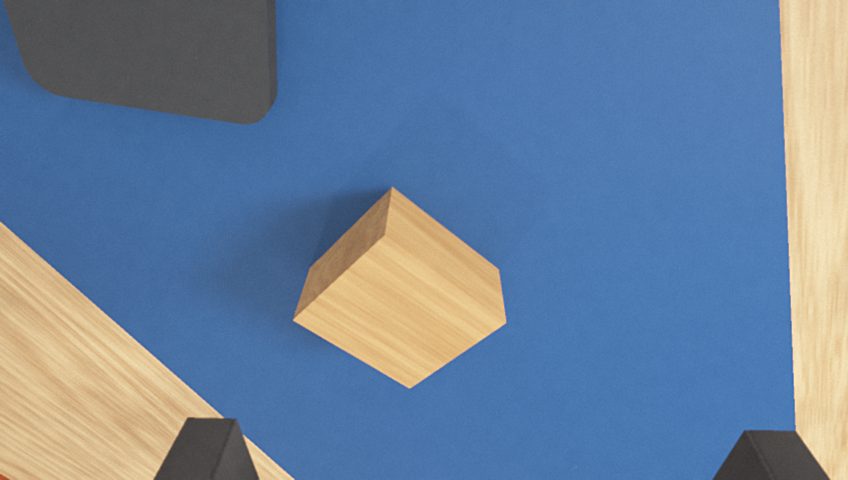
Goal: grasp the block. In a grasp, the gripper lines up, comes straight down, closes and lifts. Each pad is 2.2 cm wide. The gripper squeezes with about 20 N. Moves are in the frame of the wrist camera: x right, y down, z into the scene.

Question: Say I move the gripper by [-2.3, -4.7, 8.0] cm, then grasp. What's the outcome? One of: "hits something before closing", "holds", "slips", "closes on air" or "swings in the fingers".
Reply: slips

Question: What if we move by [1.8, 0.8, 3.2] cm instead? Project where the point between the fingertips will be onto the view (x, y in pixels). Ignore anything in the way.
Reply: [537, 435]

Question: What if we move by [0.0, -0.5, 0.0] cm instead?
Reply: [483, 430]
